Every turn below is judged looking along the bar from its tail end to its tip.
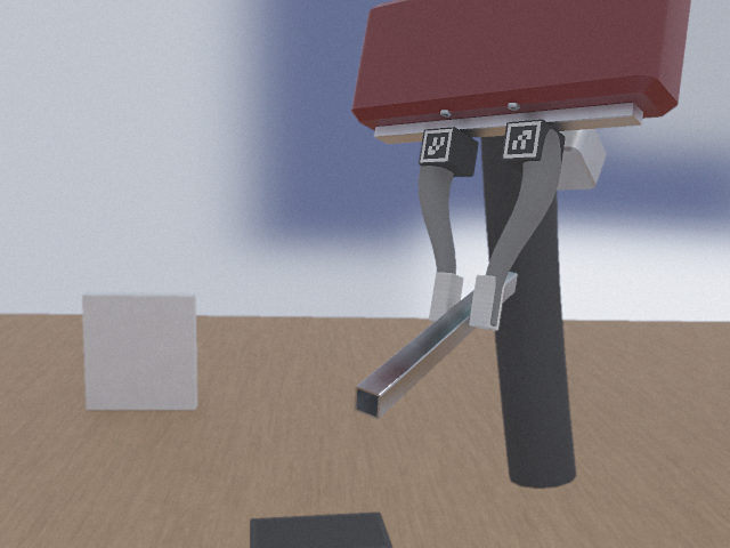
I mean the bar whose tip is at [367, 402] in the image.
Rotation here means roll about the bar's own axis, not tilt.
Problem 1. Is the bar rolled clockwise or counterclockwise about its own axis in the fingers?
counterclockwise
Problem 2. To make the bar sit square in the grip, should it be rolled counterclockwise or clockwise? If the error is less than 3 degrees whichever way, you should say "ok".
clockwise
